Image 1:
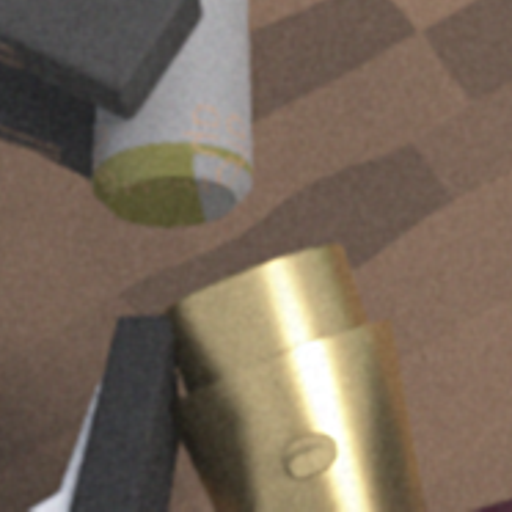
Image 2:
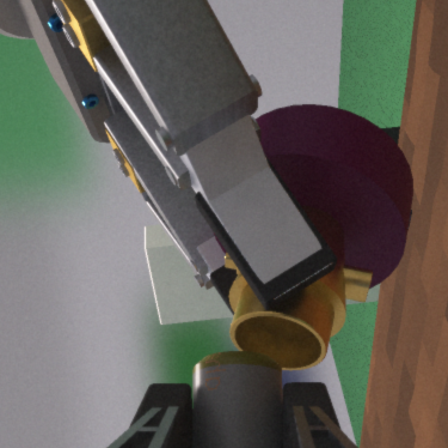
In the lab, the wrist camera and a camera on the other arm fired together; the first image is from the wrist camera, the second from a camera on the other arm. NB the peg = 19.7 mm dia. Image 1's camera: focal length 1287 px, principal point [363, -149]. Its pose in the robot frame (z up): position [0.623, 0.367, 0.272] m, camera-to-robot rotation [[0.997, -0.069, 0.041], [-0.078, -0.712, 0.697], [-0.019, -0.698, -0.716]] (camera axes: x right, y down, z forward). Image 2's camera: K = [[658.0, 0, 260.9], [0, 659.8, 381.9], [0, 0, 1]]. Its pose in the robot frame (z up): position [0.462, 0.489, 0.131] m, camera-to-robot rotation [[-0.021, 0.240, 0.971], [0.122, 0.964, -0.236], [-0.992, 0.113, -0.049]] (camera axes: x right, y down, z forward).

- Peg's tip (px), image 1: [173, 202]
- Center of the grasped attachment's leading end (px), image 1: [253, 278]
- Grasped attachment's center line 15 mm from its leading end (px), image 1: [292, 399]
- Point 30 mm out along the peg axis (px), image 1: [169, 464]
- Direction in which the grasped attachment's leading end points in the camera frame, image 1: [-0.35, -0.86, 0.37]
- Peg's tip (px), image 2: [237, 361]
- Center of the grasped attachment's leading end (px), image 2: [277, 343]
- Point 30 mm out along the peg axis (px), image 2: [237, 237]
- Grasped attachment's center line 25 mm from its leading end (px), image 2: [297, 264]
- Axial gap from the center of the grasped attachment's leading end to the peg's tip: 7 mm
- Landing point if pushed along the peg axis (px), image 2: [278, 371]
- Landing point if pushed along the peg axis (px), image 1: [252, 226]

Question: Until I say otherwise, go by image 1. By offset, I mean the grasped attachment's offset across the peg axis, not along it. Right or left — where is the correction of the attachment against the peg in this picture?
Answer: Left

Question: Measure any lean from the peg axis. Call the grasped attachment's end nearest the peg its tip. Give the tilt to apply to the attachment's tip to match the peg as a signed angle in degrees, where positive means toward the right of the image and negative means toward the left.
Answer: +17°

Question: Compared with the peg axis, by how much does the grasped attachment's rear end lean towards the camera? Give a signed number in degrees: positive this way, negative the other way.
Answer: -13

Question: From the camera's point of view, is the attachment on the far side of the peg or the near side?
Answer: The far side

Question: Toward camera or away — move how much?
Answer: 9 mm toward the camera.

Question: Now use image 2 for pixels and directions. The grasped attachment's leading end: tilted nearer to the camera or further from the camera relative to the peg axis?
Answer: Nearer

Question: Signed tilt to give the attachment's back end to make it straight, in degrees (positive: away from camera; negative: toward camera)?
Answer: -16°

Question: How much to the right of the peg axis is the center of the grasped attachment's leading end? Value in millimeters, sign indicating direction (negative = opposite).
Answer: 9
